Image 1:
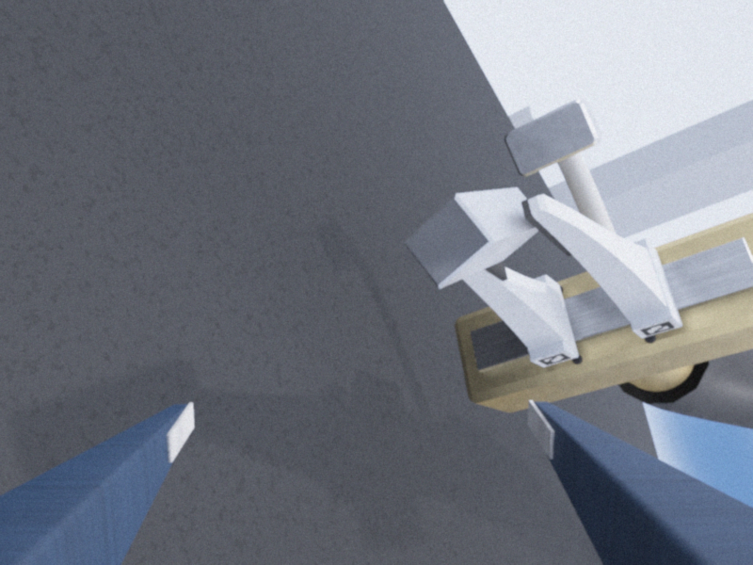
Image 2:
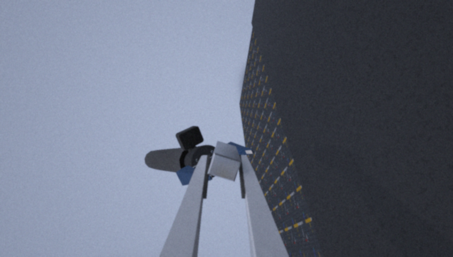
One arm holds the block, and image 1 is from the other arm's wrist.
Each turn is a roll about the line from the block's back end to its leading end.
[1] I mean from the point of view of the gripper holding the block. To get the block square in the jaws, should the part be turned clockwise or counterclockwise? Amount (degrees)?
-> 18° counterclockwise
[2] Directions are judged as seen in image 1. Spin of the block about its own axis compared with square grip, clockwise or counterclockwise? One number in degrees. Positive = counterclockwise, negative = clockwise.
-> 18
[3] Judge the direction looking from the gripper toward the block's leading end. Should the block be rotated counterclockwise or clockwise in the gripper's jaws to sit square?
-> Counterclockwise
